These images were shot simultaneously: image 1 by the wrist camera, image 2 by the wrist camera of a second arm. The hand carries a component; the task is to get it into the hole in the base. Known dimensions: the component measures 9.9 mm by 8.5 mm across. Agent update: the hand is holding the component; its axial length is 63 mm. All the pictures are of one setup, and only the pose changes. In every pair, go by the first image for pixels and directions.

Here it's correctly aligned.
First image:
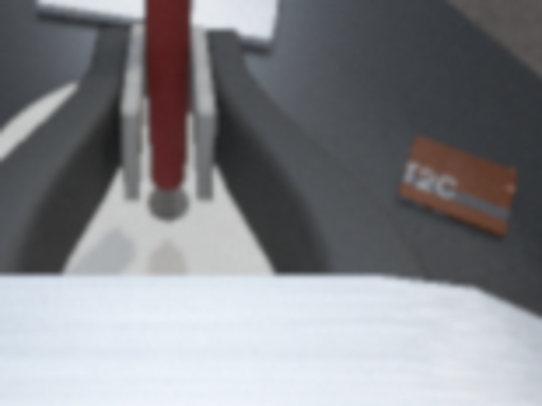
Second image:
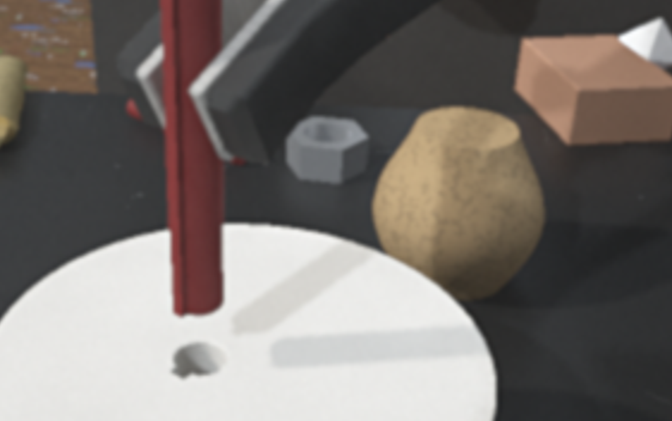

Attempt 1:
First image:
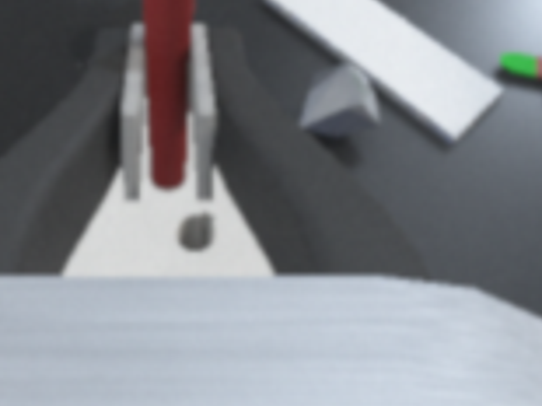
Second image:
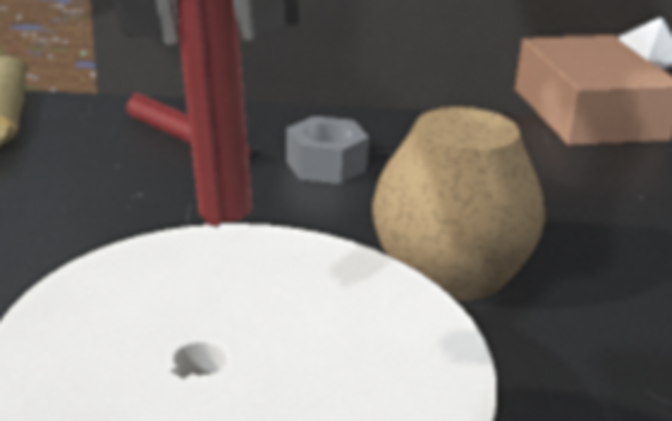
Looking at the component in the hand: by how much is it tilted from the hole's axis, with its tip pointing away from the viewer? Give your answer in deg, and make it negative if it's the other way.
-3.9

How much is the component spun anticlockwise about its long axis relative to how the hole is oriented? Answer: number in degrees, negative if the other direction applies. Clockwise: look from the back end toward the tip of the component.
19.1
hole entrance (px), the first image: (195, 233)
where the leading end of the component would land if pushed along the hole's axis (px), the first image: (176, 232)
